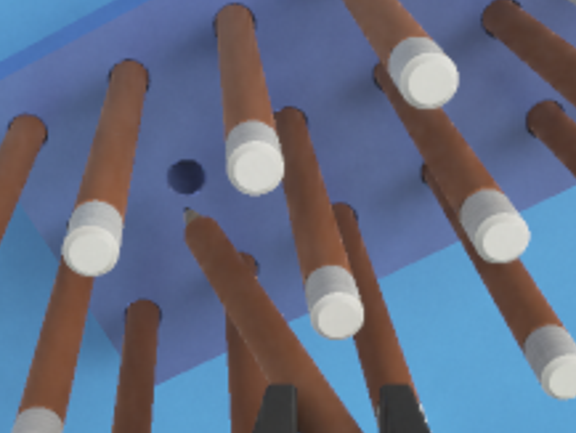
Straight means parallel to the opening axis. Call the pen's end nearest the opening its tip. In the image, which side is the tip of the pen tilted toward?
Left
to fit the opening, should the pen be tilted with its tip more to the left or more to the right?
right
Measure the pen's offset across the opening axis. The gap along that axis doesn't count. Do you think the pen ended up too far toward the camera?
No
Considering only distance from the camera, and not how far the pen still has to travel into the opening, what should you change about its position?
Move it closer to the camera
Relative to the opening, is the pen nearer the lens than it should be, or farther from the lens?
Farther
